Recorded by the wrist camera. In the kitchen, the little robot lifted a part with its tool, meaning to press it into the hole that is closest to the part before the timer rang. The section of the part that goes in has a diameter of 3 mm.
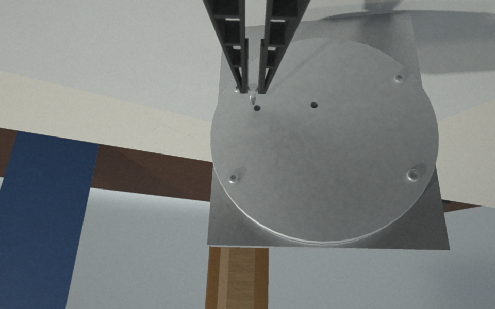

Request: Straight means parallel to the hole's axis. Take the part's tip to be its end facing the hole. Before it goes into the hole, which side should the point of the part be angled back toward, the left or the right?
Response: It should be angled back toward the right.
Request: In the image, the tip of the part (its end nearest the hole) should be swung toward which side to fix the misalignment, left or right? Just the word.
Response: right
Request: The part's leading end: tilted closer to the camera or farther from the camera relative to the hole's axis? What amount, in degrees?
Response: farther, 3°
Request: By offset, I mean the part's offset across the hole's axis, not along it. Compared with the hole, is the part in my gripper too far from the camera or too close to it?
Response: It's too far from the camera.
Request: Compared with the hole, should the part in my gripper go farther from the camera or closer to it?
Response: It should go closer to the camera.
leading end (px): (252, 103)
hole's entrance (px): (257, 107)
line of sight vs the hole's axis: 30°
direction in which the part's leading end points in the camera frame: [0.00, 0.35, 0.94]
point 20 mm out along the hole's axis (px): (251, 89)
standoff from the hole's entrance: 3 mm
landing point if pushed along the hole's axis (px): (253, 105)
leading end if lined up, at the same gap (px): (256, 105)
